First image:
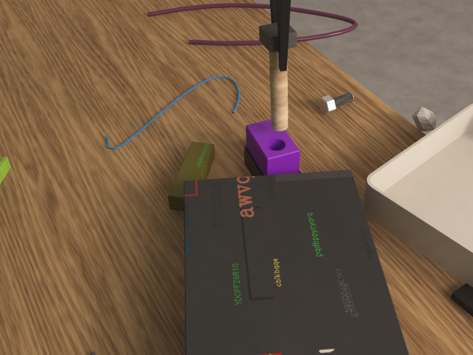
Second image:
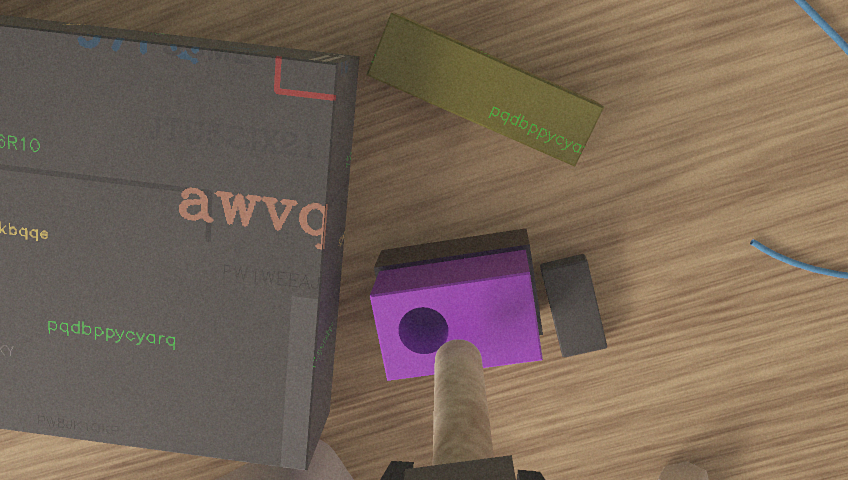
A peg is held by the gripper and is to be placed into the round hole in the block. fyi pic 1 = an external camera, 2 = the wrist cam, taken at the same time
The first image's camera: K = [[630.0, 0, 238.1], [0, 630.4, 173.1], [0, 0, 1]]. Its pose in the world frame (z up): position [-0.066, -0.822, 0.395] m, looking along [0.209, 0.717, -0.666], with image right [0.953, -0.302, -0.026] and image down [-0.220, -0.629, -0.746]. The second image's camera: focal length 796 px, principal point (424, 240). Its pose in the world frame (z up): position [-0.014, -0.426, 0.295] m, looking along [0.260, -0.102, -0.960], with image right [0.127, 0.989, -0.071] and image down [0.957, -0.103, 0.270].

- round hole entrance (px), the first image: (276, 144)
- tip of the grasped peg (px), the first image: (279, 126)
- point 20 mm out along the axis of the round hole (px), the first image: (276, 124)
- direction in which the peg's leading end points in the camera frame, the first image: [0.06, 0.77, 0.63]
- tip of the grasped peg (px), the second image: (458, 361)
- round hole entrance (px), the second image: (423, 330)
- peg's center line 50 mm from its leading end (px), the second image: (462, 448)
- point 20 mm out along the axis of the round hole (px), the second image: (418, 358)
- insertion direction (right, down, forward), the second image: [0.07, -0.27, 0.96]
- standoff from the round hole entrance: 10 mm
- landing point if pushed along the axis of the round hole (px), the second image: (459, 347)
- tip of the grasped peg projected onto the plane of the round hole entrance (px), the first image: (279, 135)

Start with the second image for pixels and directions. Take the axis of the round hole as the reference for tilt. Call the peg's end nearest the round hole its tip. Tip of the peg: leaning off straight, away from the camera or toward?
Away

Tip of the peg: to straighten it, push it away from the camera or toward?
Toward

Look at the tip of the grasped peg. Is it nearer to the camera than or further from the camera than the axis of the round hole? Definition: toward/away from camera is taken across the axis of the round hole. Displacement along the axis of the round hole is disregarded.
further

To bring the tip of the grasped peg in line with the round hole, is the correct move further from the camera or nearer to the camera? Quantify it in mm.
nearer, 4 mm
